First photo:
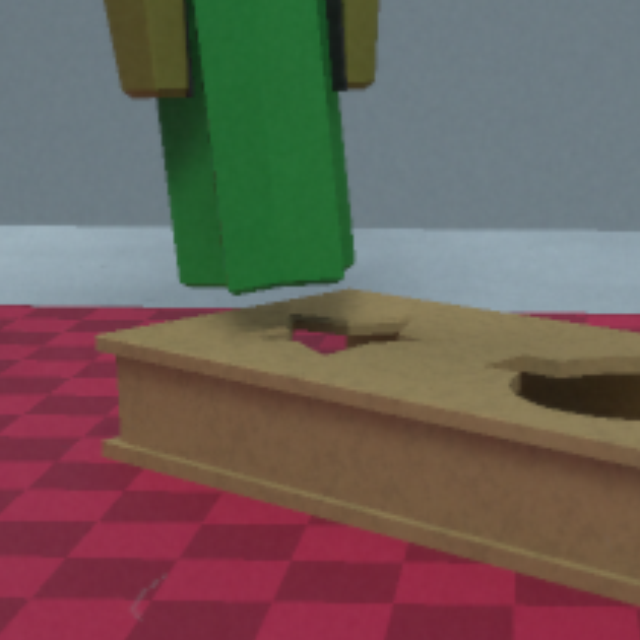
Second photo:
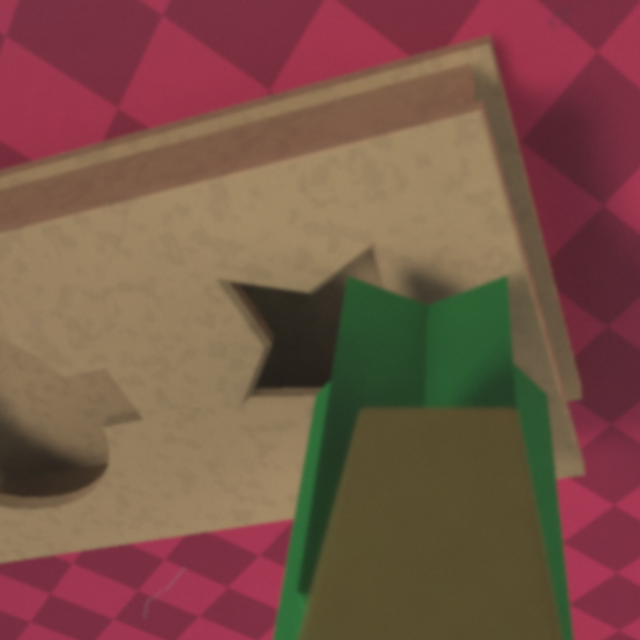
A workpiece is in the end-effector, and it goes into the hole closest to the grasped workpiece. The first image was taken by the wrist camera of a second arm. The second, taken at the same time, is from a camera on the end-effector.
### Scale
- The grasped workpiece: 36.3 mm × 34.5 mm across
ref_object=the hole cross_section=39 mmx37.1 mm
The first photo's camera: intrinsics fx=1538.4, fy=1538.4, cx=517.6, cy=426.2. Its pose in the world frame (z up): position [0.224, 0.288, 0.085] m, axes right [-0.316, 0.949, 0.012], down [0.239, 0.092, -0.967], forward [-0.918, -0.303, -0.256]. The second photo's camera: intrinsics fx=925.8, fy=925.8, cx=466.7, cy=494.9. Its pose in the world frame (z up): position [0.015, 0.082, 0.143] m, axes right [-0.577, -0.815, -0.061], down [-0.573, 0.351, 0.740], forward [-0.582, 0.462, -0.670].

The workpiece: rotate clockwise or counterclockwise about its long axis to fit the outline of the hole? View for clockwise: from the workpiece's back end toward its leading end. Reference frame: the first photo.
Counterclockwise
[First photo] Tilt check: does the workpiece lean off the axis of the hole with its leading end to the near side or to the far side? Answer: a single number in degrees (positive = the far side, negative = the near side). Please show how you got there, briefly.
If it were straight, the workpiece would be seen about 81° from end-on
It's seen about 83° from end-on
Its back end leans 83 - 81 = 2° to the far side, so its leading end points to the near side
Final answer: -2
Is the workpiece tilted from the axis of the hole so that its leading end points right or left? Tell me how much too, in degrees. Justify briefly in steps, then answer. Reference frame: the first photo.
Leading end at (274, 281)
50 mm back along its center line: (245, 26)
If it were straight, that would be at (267, 25)
The difference has a component of 21.5 px left
At about 5.23 px/mm, that's 21.5 / 5.23 = 4.1 mm
Its back end leans asin(4.1 / 50) = 5° that way, so its leading end points right
Final answer: Right, 5°
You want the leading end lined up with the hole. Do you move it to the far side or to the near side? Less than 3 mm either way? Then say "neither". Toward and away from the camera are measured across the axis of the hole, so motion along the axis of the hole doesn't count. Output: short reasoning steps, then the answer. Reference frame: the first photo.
The first photo: leading end at (274, 281), hole at (341, 331)
The second photo: leading end at (430, 359), hole at (338, 352)
Let g be the gap along the axis, d the offset away from the first photo's camera, and s the offset to the right in the first photo
s ≈ -13.0 mm
In the first photo it looks 10.2 mm out along the axis: 0.98 g + 0.2 d = 10.2
In the second photo it looks 13.7 mm across the axis (right is positive): 0.98 d - 0.21 s = 13.7
Solving: g = 8.1 mm, d = 11.2 mm
Final answer: Near side
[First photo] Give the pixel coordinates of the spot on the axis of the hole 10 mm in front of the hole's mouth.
(340, 281)
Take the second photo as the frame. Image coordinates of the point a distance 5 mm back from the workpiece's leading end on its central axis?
(429, 379)
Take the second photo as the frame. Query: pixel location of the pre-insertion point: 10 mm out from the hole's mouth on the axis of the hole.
(329, 393)
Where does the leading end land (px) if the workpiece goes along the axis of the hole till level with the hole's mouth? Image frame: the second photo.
(435, 326)
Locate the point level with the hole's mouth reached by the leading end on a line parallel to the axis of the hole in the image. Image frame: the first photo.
(275, 321)
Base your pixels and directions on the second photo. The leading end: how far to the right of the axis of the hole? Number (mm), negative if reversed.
14.4
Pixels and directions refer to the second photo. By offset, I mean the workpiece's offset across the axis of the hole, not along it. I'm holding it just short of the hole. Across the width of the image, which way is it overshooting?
To the right.
